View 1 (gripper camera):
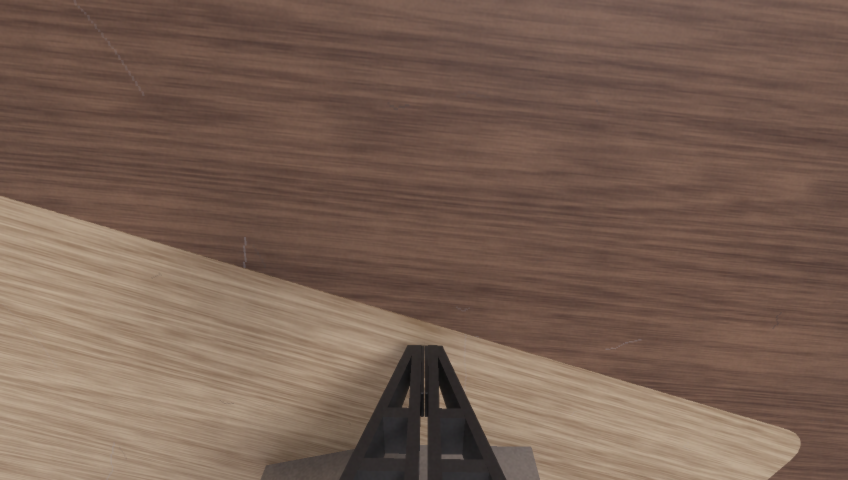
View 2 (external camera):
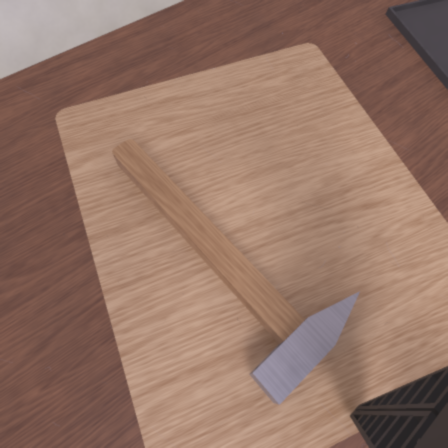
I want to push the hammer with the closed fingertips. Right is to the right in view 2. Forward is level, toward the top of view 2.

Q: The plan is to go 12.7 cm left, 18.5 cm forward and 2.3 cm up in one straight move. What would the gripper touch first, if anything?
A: The hammer
